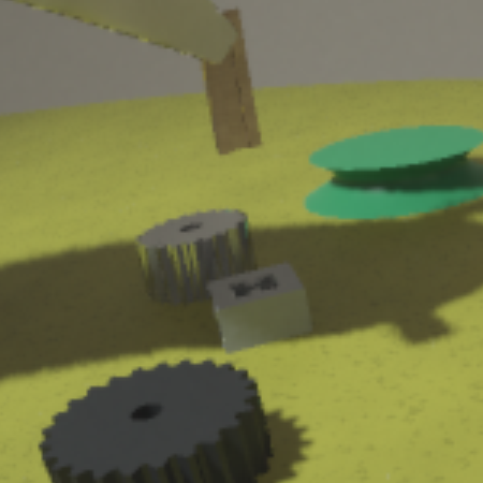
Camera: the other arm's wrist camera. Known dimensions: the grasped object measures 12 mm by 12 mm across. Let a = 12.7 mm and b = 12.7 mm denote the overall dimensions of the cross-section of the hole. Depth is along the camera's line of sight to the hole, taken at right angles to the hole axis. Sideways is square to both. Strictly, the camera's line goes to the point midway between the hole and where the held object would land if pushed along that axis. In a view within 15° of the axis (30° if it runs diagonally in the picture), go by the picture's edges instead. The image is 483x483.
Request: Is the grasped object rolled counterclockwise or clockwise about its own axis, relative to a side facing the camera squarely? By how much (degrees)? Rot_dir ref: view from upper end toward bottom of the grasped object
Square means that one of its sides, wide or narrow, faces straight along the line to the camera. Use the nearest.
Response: Unclear from this view: probably between 15 deg clockwise and 22 deg counterclockwise. A closer look or another angle would help.

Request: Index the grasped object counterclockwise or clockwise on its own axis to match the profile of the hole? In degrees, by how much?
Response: Can't tell exactly from this view: probably between 29 deg clockwise and 7 deg counterclockwise. I'd look again from closer, or from another side.

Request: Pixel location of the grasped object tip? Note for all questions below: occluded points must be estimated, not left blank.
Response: [239, 148]

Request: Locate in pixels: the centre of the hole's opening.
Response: [253, 285]

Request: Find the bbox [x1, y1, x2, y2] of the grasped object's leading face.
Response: [217, 141, 261, 155]

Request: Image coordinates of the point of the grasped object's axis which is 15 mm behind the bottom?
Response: [229, 97]

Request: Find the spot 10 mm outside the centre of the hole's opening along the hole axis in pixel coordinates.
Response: [247, 253]

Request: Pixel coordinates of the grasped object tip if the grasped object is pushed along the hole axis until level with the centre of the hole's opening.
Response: [264, 283]
